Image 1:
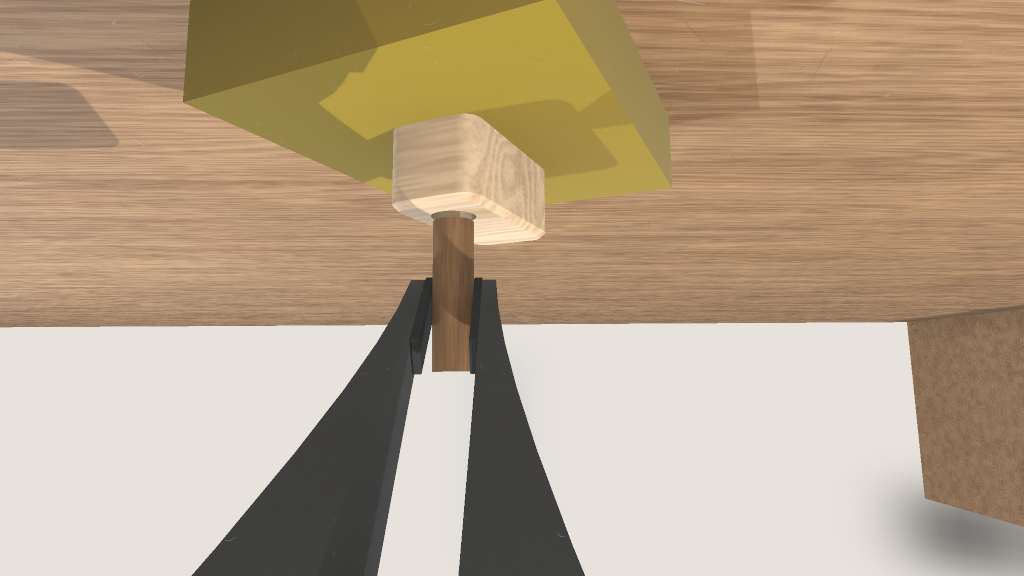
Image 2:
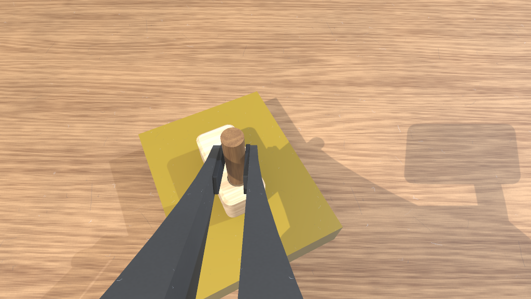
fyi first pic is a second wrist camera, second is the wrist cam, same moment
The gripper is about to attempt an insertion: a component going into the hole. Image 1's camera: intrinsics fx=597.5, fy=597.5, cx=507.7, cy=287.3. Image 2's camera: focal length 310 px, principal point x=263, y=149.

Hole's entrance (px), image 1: x=453, y=216
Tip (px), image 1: x=453, y=222
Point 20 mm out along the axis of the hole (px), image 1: x=453, y=296
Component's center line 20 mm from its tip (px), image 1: x=453, y=302
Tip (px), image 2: x=237, y=176
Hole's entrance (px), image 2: x=237, y=176
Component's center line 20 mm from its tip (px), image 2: x=235, y=156
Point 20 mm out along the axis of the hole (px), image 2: x=235, y=158
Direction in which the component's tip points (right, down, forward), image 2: [-0.01, 0.52, 0.85]
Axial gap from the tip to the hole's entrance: 1.4 mm
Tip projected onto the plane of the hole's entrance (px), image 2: x=237, y=177
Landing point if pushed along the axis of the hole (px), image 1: x=453, y=216
